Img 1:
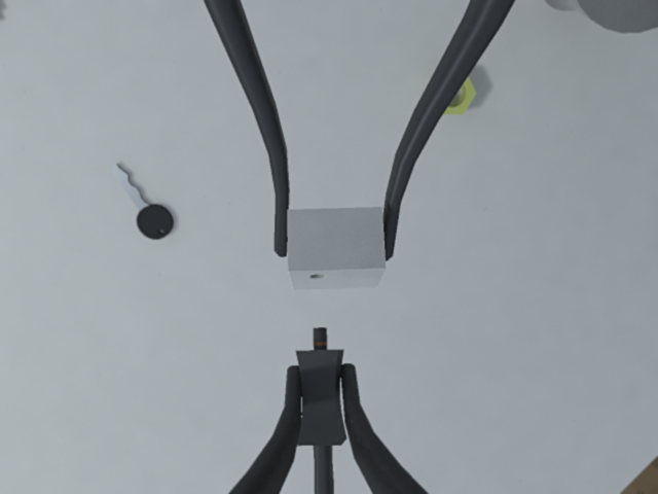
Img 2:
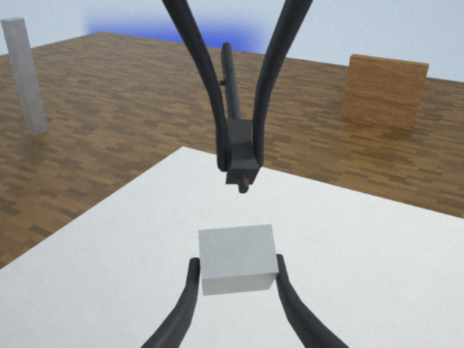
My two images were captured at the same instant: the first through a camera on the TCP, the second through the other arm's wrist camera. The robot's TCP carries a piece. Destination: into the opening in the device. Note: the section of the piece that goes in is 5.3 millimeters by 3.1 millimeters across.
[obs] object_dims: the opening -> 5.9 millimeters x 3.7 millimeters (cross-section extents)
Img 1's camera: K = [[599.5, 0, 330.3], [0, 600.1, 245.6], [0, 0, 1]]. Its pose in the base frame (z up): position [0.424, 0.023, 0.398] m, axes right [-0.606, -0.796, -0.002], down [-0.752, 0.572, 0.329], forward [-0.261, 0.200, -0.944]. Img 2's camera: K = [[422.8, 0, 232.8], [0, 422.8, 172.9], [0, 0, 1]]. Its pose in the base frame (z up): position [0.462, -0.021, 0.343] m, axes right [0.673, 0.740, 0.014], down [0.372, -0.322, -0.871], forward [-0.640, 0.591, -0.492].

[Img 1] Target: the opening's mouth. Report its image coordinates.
(317, 276)
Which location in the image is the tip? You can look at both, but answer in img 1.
(320, 327)
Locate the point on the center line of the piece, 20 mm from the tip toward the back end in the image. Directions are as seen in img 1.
(322, 412)
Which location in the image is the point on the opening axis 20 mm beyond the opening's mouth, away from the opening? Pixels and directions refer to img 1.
(320, 355)
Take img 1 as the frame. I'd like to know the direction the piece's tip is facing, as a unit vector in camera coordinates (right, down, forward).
[-0.03, -0.98, 0.18]
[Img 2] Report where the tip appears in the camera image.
(243, 190)
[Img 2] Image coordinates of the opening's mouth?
(247, 233)
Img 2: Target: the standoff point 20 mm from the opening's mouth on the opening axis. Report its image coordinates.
(241, 180)
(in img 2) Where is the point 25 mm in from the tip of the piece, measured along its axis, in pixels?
(236, 132)
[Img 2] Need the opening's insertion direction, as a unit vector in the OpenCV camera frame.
[0.10, 0.89, -0.45]
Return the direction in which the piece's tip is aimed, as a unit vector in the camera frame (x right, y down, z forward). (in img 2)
[0.10, 0.85, -0.51]
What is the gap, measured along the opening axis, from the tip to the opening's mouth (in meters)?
0.0138
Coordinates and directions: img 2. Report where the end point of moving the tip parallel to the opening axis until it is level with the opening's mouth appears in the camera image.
(248, 227)
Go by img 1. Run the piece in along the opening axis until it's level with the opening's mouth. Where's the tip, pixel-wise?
(318, 272)
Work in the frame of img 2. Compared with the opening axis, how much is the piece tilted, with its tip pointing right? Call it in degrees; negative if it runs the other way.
0
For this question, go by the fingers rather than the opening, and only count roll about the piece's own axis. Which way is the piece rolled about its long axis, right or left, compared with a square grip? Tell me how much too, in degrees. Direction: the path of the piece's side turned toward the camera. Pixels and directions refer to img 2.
Unclear from this view: probably between 2 degrees right and 33 degrees right. I'd look again from closer, or from another side.
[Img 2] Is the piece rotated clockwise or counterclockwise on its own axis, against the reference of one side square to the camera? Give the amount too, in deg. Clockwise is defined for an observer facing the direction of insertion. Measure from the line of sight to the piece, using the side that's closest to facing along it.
Unclear from this view: somewhere between 6 degrees counterclockwise and 37 degrees counterclockwise. A closer look or another angle would help.
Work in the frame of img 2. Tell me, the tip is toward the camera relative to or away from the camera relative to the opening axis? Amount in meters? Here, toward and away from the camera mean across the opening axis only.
0.0053 m toward
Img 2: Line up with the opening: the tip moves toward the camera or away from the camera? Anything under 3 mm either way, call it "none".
away
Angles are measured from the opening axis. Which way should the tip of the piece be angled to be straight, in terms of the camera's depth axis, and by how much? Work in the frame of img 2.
Away from the camera, 4°
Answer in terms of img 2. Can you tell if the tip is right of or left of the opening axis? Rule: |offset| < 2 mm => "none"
none
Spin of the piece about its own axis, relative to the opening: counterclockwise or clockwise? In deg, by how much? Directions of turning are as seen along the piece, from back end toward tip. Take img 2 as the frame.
Hard to tell from this view: probably between 5 degrees counterclockwise and 35 degrees counterclockwise. I'd look again from closer, or from another side.
